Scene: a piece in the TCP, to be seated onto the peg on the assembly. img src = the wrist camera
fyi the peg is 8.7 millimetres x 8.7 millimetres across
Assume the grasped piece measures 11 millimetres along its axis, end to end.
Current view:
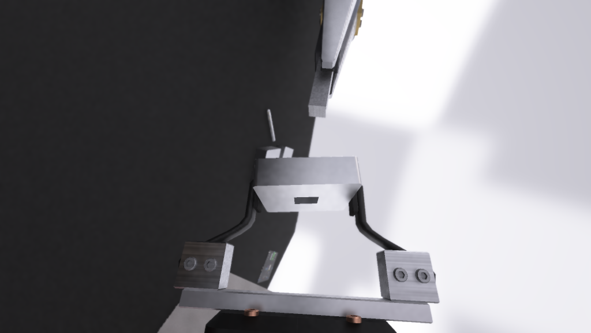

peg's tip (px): (317, 111)
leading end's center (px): (305, 176)
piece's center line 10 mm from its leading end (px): (306, 197)
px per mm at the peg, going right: 2.0
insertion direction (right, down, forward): [0.20, -0.90, 0.40]
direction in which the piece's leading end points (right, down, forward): [-0.02, -0.90, 0.43]
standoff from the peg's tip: 33.8 mm
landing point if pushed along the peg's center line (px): (316, 119)

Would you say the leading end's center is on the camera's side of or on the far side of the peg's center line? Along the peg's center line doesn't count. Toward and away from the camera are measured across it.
far side

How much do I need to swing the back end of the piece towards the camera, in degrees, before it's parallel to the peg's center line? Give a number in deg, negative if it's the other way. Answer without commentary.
-2

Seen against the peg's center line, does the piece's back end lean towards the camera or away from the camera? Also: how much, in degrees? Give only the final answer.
towards, 2 deg

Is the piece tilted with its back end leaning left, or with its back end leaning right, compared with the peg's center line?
right

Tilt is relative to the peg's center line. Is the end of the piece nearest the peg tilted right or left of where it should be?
left

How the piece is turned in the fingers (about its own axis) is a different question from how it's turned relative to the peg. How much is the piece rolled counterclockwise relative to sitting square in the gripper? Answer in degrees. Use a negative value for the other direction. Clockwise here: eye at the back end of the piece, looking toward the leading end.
-1

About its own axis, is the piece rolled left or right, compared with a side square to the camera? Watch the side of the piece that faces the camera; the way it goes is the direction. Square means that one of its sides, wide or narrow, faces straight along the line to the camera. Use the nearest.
right
